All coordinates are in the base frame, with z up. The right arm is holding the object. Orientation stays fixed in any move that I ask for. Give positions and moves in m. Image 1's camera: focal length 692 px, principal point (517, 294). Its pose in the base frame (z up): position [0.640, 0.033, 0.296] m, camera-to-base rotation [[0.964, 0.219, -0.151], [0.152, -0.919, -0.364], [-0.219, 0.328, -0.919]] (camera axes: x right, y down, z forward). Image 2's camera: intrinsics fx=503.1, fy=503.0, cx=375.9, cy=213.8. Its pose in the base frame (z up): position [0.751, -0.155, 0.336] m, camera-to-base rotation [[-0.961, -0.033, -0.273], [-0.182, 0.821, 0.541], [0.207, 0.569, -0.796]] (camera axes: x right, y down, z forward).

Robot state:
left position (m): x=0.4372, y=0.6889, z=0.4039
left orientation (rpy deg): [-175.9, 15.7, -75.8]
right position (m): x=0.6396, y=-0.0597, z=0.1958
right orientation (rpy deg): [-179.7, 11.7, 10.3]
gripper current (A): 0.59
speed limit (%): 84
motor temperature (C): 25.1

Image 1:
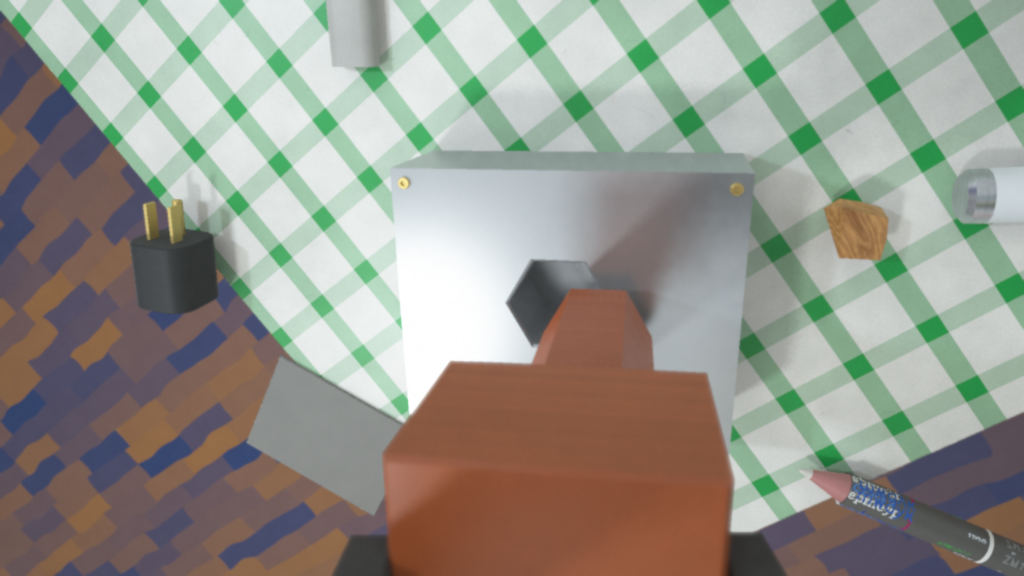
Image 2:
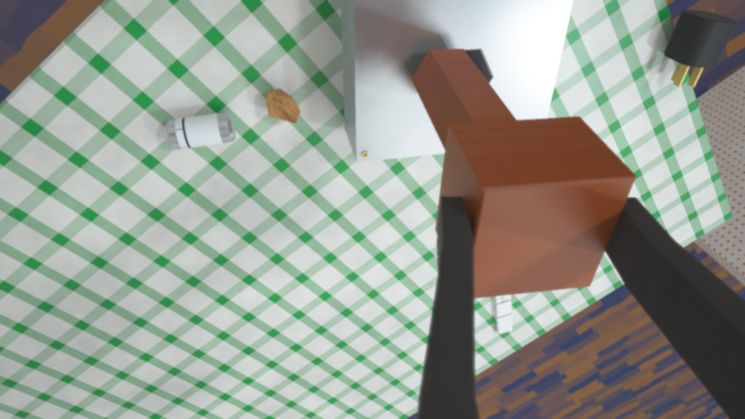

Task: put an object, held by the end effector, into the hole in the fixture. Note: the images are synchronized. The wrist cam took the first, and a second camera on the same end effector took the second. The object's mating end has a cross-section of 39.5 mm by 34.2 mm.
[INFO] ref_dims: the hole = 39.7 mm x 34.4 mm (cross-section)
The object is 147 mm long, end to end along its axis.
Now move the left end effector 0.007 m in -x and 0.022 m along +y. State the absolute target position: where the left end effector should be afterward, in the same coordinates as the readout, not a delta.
x=0.4302, y=0.7109, z=0.4039
